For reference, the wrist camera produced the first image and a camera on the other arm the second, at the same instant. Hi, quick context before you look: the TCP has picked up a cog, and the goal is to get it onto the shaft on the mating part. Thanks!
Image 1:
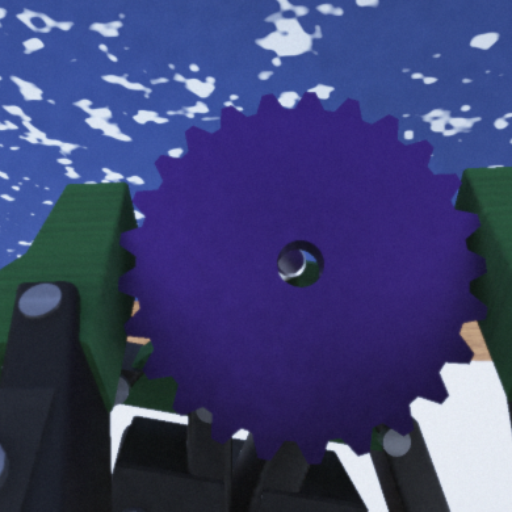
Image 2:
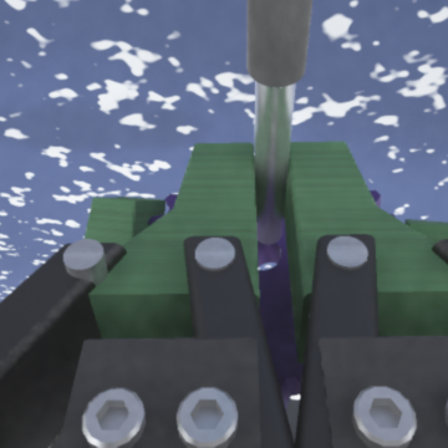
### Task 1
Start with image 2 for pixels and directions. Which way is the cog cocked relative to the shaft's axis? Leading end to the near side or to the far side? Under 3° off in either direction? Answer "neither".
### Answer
neither

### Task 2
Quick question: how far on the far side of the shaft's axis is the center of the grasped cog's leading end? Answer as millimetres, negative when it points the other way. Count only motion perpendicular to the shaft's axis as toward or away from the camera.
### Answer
-2

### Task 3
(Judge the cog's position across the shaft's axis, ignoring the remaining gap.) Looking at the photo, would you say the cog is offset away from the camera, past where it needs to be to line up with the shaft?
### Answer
No

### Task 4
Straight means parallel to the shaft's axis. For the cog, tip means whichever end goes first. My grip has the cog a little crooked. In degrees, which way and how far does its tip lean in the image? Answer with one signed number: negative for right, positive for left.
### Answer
9°
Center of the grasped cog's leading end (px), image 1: [297, 270]
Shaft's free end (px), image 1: [290, 260]
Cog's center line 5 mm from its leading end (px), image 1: [299, 266]
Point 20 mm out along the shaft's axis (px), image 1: [321, 238]
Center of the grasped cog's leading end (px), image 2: [264, 254]
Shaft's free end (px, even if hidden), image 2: [267, 233]
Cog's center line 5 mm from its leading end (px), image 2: [267, 267]
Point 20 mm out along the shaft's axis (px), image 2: [265, 284]
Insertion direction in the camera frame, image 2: [-0.02, -0.64, -0.77]
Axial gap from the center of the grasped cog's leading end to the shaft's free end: 4 mm
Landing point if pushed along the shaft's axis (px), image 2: [264, 243]
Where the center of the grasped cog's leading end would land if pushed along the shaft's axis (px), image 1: [292, 273]

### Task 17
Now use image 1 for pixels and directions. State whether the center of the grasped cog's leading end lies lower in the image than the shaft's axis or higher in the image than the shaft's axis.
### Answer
Lower

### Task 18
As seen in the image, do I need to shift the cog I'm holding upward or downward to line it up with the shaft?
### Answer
upward
